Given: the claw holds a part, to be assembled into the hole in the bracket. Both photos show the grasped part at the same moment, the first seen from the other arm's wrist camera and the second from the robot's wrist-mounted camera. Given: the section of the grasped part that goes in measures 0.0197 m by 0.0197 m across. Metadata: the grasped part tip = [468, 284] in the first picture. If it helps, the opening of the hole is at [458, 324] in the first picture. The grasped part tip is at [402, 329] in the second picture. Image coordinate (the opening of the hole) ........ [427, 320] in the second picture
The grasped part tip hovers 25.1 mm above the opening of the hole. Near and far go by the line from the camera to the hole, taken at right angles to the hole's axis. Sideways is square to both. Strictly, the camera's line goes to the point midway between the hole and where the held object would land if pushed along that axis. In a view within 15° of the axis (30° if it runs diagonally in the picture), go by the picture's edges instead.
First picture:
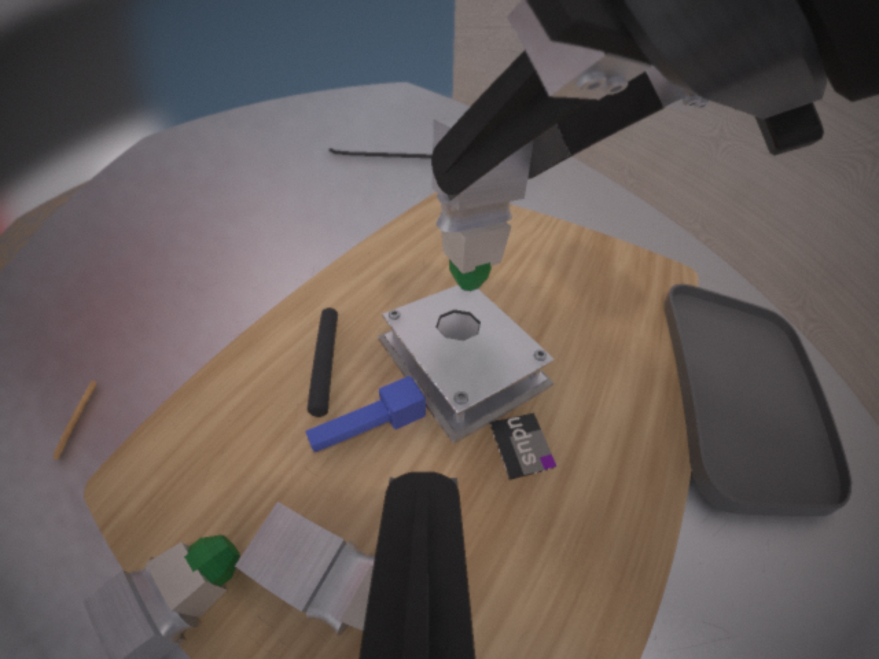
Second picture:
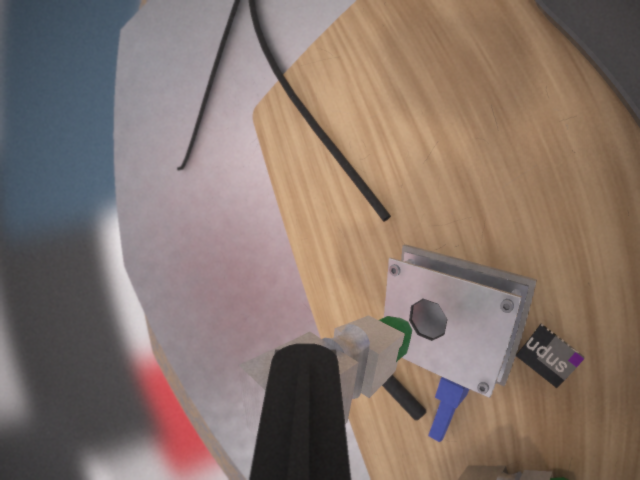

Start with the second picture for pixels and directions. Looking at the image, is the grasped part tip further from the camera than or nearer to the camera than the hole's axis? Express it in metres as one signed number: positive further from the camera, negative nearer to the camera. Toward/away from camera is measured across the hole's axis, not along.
-0.004
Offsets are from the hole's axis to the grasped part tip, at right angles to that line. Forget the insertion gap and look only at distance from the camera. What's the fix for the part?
Move it away from the camera.
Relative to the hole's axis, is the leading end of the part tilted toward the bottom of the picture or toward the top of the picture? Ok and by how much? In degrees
1° up
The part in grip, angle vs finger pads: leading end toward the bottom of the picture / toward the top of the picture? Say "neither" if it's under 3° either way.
neither
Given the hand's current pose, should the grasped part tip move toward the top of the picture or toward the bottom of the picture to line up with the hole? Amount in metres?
0.004 m down
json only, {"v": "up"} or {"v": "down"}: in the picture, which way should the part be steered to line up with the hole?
{"v": "down"}
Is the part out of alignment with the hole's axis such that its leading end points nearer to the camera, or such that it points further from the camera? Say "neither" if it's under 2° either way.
neither
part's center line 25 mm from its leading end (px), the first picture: [473, 242]
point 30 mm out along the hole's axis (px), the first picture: [461, 280]
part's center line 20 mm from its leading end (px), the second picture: [377, 346]
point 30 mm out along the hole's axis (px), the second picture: [396, 342]
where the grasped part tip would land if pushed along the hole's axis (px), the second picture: [427, 311]
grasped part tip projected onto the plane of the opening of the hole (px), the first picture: [465, 320]
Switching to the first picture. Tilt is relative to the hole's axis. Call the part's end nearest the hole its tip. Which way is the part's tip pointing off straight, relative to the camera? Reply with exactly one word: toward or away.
away
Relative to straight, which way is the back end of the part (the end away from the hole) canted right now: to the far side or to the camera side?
Camera side
